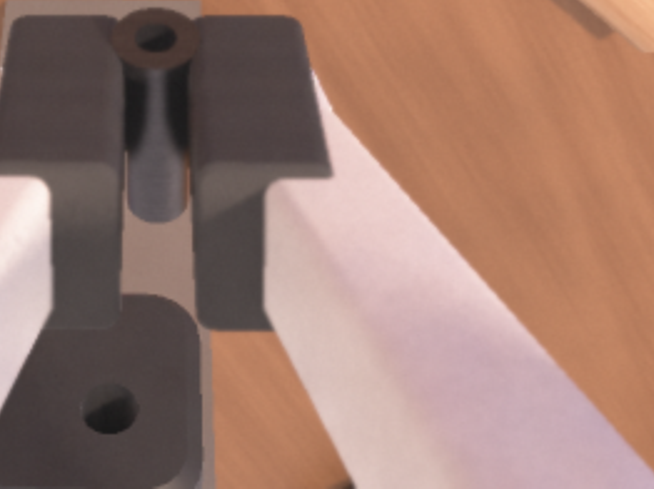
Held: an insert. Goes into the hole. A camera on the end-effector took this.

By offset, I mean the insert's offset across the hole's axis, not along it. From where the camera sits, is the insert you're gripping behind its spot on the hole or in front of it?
In front

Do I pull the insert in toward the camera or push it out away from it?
Push it out away from the camera, 4.3 mm.

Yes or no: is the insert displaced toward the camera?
Yes

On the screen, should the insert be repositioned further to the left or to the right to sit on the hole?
It should be repositioned further to the left.
